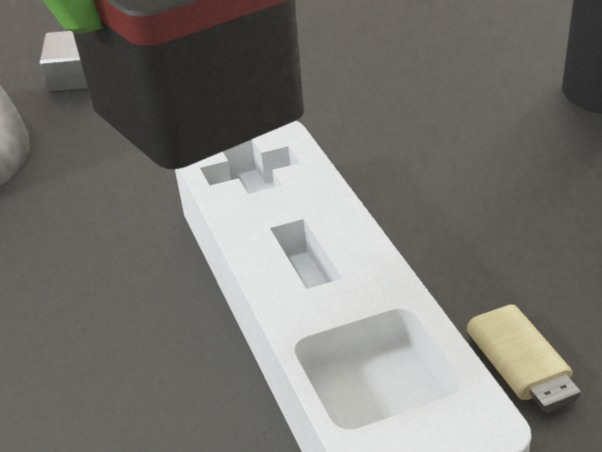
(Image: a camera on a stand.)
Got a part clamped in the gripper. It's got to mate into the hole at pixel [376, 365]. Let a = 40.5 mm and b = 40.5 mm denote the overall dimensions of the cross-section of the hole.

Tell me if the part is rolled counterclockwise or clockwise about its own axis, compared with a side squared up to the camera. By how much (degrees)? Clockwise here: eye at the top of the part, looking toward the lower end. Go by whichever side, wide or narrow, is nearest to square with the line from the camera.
26 deg counterclockwise
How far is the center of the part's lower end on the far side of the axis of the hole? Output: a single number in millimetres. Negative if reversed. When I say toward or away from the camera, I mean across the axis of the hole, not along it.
6.3
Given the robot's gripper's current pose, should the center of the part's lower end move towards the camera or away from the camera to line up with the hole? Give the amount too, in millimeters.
6.3 mm towards
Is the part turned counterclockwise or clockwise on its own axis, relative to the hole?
counterclockwise
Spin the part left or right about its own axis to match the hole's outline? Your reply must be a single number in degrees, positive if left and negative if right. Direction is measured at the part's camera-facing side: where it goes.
15
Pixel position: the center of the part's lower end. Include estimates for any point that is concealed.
(198, 110)
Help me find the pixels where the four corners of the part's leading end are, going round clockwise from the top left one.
(89, 106), (222, 58), (308, 115), (169, 174)
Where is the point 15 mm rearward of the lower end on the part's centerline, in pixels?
(187, 49)
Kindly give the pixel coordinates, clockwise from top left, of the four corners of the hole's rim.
(288, 342), (407, 304), (468, 389), (339, 435)
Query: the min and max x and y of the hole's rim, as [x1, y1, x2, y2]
[288, 304, 468, 435]
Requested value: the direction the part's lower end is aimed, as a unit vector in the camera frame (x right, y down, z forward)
[0.00, 0.71, 0.70]
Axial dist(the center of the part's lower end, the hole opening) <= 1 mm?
no
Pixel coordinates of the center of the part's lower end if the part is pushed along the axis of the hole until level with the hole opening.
(242, 363)
